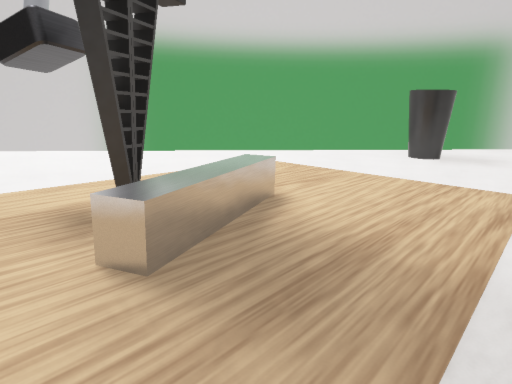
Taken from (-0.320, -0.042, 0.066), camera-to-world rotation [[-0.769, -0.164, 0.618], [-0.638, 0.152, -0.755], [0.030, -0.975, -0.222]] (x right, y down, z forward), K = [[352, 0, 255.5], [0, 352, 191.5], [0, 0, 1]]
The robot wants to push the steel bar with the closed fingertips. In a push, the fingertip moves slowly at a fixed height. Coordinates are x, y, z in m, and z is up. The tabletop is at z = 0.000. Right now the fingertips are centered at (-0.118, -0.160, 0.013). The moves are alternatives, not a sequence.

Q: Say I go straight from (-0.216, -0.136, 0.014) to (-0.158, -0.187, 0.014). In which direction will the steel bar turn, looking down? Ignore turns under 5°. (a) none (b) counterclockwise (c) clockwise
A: c

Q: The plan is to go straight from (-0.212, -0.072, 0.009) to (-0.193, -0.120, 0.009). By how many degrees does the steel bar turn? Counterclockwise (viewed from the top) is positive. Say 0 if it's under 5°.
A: 0

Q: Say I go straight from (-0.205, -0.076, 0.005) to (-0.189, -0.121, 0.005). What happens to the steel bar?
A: It slides along with almost no turn.
